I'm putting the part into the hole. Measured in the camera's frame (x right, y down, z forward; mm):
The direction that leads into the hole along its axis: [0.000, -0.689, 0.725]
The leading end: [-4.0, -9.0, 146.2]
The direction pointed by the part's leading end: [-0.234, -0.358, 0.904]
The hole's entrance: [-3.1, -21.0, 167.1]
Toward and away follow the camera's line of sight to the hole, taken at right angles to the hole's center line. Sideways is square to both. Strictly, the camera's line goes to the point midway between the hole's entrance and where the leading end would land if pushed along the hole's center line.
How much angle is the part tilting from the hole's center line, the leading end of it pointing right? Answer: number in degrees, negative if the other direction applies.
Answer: -13

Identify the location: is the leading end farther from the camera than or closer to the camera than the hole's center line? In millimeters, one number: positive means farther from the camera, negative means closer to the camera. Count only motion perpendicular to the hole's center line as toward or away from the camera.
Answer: -5.7

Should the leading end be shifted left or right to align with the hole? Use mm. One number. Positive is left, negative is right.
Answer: -1.1

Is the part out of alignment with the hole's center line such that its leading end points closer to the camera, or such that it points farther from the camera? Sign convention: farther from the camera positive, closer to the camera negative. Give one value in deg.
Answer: +22
